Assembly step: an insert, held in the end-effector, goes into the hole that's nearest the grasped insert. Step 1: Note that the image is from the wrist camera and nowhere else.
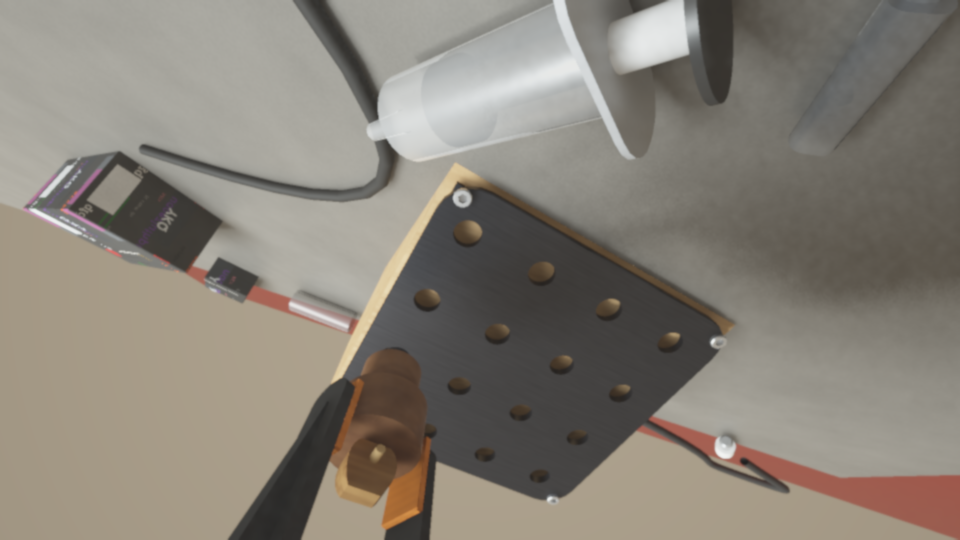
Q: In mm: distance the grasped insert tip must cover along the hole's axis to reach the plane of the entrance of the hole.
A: 25.5 mm
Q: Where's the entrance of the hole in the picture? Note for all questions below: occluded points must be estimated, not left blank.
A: (427, 300)
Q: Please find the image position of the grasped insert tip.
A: (396, 358)
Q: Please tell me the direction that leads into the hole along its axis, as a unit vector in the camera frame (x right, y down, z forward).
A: [-0.01, -0.48, 0.88]
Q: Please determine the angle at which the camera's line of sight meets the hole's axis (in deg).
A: 32
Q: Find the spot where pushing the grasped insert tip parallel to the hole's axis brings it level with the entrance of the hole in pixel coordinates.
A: (408, 313)
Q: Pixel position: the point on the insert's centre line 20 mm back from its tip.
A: (383, 405)
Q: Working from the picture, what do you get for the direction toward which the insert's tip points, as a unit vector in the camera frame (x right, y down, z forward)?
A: [-0.01, -0.49, 0.87]
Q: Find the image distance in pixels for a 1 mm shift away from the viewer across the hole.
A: 2.4
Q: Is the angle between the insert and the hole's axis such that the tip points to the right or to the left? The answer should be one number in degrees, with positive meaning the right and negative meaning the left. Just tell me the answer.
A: 0
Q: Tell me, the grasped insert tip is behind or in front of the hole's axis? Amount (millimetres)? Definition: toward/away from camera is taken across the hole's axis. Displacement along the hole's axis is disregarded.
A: 7.1 mm behind
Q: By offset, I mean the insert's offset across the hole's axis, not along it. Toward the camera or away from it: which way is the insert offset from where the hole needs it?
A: Away
